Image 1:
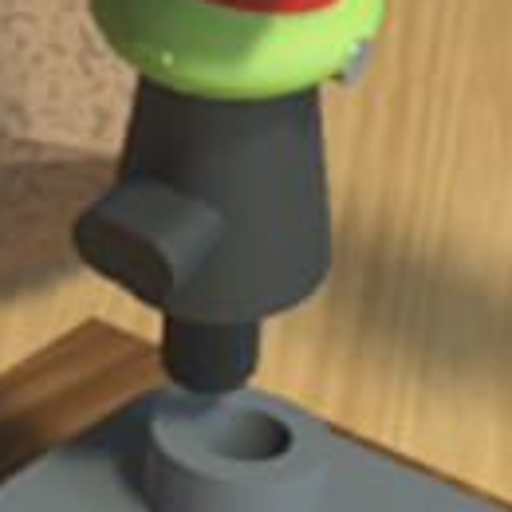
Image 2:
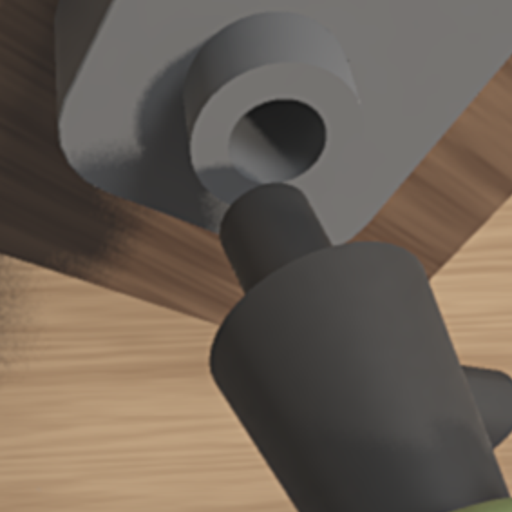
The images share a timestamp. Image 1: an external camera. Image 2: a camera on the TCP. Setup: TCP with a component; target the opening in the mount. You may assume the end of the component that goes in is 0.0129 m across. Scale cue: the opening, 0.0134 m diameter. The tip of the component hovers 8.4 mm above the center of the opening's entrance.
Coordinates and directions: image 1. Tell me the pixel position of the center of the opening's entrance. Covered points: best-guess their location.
(242, 433)
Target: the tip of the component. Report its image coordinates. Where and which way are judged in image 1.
(208, 362)
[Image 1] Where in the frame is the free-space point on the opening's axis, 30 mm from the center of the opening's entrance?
(272, 233)
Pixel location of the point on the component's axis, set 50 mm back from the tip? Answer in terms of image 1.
(229, 59)
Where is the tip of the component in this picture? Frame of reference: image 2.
(262, 219)
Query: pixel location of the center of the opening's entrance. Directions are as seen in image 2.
(277, 142)
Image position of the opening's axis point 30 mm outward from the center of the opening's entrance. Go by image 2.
(312, 304)
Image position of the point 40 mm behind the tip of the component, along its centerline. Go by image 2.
(382, 456)
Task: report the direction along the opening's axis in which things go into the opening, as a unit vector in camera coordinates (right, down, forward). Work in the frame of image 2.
[-0.09, -0.84, 0.54]
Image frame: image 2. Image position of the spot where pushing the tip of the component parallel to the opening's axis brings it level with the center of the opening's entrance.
(254, 178)
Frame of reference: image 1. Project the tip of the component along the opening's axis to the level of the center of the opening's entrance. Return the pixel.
(201, 416)
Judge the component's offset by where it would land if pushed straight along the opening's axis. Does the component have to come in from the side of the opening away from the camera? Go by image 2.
Yes
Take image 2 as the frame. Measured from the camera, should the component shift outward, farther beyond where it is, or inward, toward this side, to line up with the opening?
Inward
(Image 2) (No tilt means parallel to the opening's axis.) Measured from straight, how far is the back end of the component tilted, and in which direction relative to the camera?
5.9°, away from the camera
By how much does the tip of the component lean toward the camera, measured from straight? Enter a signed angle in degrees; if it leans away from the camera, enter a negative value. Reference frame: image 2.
5.9°
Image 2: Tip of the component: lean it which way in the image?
Right
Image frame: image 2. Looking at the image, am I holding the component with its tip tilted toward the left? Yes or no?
Yes
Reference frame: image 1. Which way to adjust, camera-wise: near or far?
Near.
